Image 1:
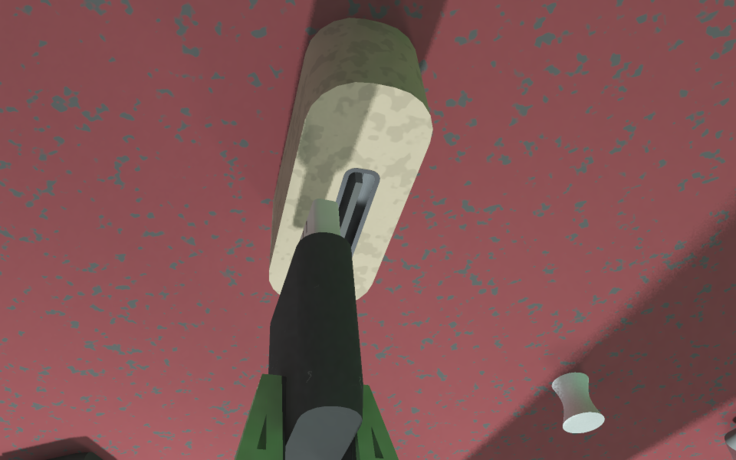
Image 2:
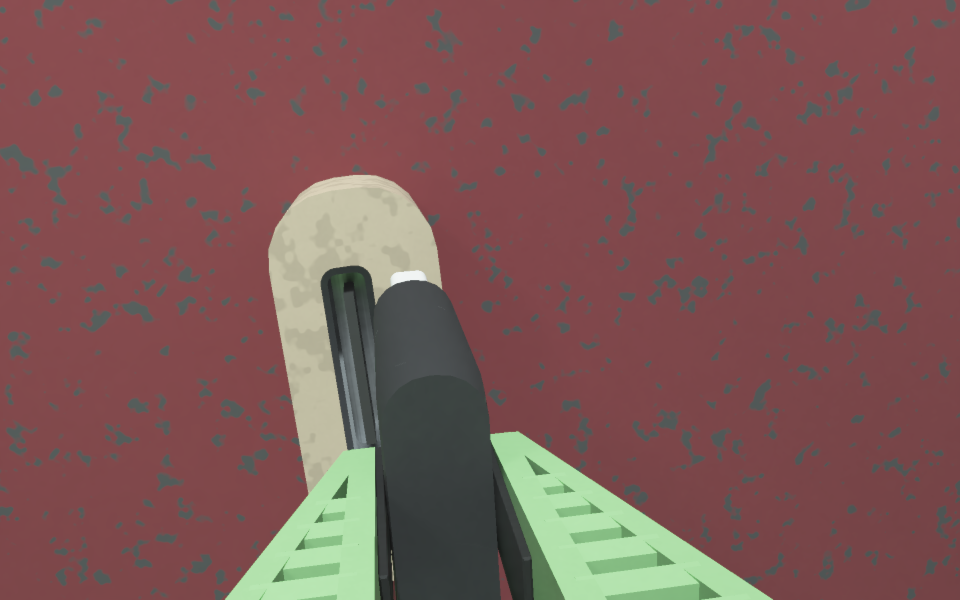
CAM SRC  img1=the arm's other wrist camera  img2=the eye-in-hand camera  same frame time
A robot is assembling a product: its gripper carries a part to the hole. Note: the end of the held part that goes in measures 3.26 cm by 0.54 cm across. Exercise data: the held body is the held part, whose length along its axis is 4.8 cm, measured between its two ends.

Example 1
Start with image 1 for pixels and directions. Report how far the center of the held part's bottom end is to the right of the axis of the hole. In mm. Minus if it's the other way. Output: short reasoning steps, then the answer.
Leading end at (307, 253), hole at (345, 226)
Gap along the axis ≈ 9.1 mm
Pushed straight in, it lands at (307, 224)
Its miss has a component of 37.7 px to the left
Scale that way ≈ 4.31 px/mm
Offset = 37.7 / 4.31 = 8.7 mm
Final answer: -8.7

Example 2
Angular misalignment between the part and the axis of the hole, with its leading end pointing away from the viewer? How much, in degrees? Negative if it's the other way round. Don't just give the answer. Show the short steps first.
Leading end at (307, 253)
30 mm back along its center line: (309, 366)
If it were straight, that would be at (307, 368)
The difference has a component of 1.1 px toward the viewer
At about 3.0 px/mm, that's 1.1 / 3.0 = 0.4 mm
Its rear end leans asin(0.4 / 30) = 1° that way, so its leading end points away from the viewer
Final answer: 1

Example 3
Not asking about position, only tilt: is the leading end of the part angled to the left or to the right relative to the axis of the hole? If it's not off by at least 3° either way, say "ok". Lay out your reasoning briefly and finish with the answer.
Leading end at (307, 253)
30 mm back along its center line: (309, 366)
If it were straight, that would be at (307, 368)
The difference has a component of 2.7 px to the right
At about 5.33 px/mm, that's 2.7 / 5.33 = 0.5 mm
Its rear end leans asin(0.5 / 30) = 1° that way, so its leading end points to the left
Final answer: ok

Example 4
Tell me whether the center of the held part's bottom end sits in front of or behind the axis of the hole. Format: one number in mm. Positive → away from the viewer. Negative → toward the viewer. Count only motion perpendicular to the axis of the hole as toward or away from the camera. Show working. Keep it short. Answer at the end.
Image 1: leading end at (307, 253), hole at (345, 226)
Image 2: leading end at (416, 374), hole at (360, 372)
Let g be the gap along the axis, d the offset away from image 1's camera, and s the offset to the right in image 1
s ≈ -8.8 mm
In image 1 it looks 5.3 mm out along the axis: 0.7 g + 0.72 d + 0.03 s = 5.3
In image 2 it looks 0.6 mm out along the axis: 0.3 g - 0.89 d + 0.34 s = 0.6
Solving: g = 9.0 mm, d = -1.0 mm
Final answer: -1.0

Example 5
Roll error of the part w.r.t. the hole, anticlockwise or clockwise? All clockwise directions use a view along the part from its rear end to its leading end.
clockwise

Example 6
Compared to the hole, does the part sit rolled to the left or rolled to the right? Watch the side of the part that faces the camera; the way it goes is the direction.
right

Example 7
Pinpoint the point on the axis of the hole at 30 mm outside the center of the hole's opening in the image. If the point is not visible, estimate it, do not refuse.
(351, 330)

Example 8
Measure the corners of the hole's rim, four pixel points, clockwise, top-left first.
(350, 170), (376, 175), (341, 274), (318, 271)

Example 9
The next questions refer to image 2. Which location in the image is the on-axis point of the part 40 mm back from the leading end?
(437, 492)

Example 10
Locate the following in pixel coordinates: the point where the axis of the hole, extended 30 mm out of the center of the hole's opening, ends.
(361, 441)

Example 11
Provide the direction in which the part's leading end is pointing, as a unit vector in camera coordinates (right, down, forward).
[-0.13, -0.24, 0.96]

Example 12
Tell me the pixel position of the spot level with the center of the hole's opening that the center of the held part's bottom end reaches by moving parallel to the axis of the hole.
(412, 357)
